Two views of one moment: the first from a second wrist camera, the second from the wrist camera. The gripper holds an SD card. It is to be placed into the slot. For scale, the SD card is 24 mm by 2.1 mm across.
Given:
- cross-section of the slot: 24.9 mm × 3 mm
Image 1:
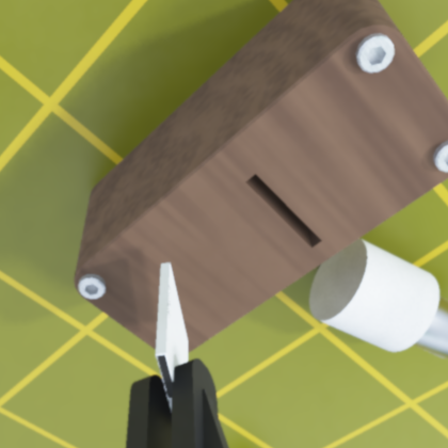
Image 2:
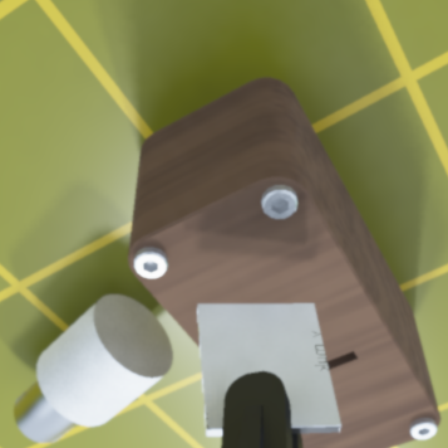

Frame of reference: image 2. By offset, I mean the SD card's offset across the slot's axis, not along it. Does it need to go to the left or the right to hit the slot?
right

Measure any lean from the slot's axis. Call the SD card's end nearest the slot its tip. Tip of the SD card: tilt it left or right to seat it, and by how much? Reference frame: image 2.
Right by 4°

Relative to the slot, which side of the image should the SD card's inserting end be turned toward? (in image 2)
Right

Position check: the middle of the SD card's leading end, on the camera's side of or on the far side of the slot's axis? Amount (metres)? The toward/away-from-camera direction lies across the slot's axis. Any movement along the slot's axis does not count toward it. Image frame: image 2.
0.0310 m to the camera's side

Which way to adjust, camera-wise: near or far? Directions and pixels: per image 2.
Far.

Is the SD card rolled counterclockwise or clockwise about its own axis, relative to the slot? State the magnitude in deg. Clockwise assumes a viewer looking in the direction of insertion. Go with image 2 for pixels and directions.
34 degrees clockwise

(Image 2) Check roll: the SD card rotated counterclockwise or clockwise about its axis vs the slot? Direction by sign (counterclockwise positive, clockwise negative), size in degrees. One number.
-34

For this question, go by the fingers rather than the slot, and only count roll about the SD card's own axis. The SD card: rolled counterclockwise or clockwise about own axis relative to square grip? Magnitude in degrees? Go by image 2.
19 degrees clockwise

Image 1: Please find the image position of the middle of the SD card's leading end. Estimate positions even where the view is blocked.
[174, 303]

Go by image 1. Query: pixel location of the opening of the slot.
[285, 212]

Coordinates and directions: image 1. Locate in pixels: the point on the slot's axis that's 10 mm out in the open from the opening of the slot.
[290, 237]

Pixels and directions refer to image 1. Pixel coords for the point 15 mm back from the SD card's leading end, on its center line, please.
[173, 343]

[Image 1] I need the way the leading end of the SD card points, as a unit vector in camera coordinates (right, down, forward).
[0.02, -0.65, 0.76]

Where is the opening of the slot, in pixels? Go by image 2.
[308, 373]

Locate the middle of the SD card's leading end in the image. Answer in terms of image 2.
[255, 306]

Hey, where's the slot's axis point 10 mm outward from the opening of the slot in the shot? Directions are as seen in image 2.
[312, 405]

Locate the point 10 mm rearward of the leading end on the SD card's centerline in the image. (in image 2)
[261, 341]

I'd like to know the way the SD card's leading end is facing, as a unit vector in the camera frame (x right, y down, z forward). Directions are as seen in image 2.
[-0.11, -0.73, 0.68]

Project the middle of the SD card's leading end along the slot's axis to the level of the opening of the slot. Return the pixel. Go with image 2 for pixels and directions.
[254, 280]

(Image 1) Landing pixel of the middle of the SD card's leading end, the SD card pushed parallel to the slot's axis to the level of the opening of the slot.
[175, 282]

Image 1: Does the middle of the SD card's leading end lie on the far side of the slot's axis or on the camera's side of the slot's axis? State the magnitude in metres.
0.0173 m to the far side

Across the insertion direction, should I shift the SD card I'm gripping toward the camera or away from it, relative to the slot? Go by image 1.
I should shift it toward the camera.
